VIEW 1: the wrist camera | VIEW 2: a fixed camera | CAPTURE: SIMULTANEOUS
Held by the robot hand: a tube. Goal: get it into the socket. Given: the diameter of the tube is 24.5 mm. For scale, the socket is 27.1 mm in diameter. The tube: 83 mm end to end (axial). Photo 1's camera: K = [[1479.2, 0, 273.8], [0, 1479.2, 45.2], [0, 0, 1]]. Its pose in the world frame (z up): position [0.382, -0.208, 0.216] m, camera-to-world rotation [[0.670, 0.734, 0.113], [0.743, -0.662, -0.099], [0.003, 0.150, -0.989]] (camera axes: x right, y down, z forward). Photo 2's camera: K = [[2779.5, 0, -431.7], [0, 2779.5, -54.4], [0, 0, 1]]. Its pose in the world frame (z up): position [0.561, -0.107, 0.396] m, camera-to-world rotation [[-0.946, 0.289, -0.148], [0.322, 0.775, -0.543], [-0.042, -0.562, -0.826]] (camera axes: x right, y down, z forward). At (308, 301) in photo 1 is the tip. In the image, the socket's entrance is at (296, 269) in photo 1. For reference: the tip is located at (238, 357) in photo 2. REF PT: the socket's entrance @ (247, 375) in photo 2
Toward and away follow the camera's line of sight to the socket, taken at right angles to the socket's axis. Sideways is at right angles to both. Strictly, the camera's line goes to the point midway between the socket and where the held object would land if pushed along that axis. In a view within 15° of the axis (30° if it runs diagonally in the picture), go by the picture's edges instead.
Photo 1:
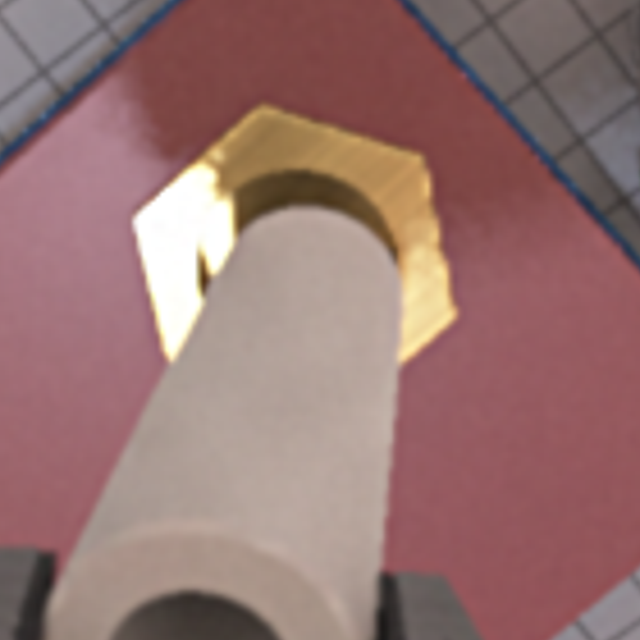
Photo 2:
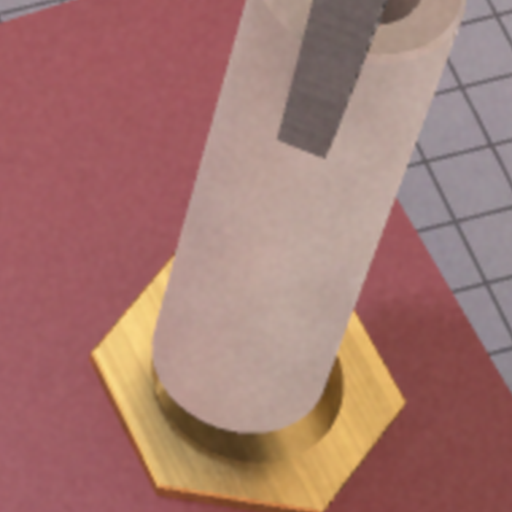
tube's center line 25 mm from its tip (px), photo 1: (286, 375)
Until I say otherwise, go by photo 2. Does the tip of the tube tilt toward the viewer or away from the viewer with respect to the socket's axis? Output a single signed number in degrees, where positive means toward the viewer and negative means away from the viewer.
7
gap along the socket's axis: 6.8 mm
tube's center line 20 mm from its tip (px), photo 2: (264, 277)
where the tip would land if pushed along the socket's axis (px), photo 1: (306, 284)
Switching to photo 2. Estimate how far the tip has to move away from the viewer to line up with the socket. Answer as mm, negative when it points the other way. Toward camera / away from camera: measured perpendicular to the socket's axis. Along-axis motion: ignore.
1.5
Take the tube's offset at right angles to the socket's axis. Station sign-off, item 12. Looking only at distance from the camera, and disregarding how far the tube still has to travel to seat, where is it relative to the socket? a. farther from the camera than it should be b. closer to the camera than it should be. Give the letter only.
b
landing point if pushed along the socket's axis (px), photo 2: (231, 378)
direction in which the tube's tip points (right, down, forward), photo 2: [0.01, 0.65, 0.76]
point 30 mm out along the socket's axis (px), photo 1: (300, 350)
